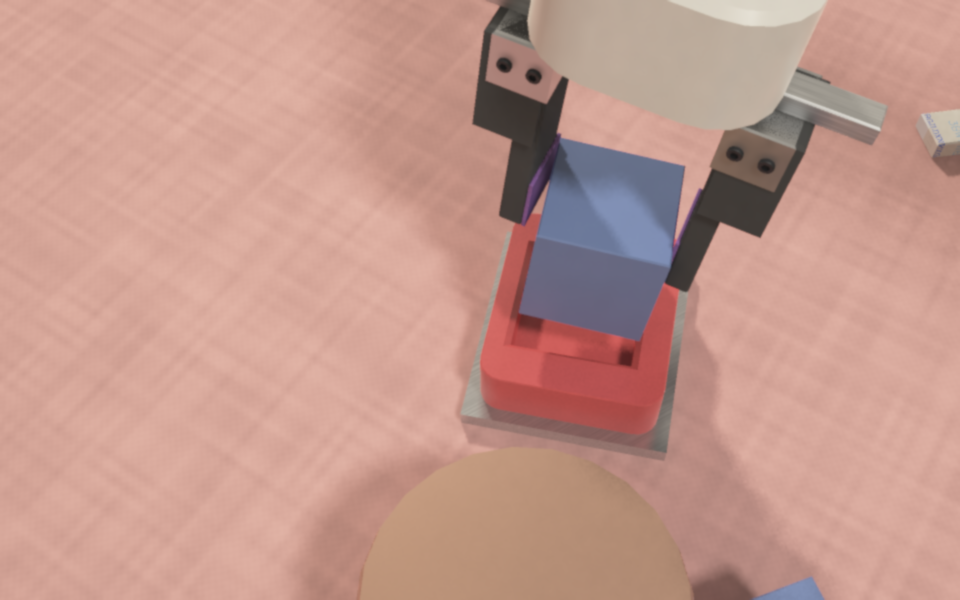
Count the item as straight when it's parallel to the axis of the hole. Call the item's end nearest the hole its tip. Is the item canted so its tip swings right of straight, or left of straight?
Left

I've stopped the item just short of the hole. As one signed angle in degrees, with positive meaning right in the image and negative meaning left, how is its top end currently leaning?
6.0°

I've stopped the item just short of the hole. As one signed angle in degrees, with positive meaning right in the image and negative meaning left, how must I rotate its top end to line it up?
-6.0°

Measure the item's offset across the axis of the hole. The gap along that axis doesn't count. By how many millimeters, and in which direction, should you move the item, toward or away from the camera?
2.5 mm toward the camera

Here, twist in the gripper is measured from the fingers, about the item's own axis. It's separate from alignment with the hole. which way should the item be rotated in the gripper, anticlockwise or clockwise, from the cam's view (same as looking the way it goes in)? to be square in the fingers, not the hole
clockwise

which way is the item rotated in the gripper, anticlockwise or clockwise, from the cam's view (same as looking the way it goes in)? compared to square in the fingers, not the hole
anticlockwise

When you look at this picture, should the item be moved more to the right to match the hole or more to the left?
left

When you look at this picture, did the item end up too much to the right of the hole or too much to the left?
right

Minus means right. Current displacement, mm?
-1.5 mm
